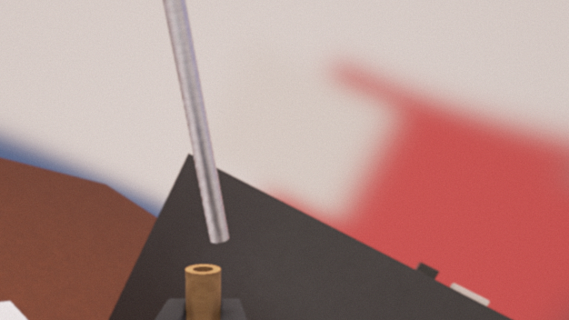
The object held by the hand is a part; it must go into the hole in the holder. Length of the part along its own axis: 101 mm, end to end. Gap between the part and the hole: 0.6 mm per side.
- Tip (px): [219, 238]
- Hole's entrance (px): [203, 269]
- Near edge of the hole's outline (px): [202, 271]
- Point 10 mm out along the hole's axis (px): [202, 238]
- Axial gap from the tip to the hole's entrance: 10.9 mm
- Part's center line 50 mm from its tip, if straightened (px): [219, 60]
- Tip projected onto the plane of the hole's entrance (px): [219, 274]
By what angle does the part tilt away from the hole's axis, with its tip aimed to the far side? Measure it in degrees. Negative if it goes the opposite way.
12
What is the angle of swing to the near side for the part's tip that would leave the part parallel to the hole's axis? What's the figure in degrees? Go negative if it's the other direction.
12
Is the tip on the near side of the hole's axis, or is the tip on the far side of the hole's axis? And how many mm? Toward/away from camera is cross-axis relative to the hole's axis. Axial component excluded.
Near side, 6.6 mm
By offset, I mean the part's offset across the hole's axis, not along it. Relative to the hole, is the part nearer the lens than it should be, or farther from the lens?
Nearer
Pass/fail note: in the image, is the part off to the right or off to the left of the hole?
Off to the right
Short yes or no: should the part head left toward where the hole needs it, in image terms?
Yes
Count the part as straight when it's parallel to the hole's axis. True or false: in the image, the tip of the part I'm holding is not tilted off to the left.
True
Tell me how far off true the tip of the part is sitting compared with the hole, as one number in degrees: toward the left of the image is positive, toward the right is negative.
-10°
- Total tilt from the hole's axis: 16°
